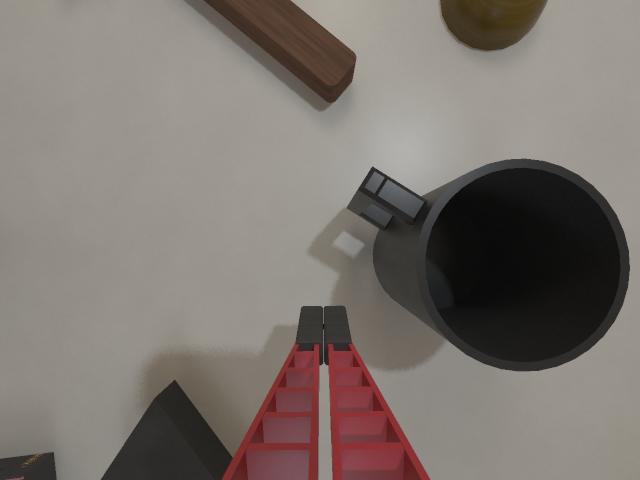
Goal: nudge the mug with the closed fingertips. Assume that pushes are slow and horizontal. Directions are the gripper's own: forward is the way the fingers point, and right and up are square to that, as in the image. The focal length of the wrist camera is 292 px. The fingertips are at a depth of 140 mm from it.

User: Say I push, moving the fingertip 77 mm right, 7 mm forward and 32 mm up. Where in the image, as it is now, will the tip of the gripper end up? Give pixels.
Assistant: (484, 245)

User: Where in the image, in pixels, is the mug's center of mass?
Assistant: (447, 252)

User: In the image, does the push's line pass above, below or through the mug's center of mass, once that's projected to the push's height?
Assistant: Through it

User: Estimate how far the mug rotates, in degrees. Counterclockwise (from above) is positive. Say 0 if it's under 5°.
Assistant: 0

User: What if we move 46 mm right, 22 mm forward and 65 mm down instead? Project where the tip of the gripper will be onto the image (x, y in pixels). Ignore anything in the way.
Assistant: (401, 399)

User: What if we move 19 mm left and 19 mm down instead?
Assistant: (284, 351)

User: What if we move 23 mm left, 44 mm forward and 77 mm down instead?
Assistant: (290, 392)
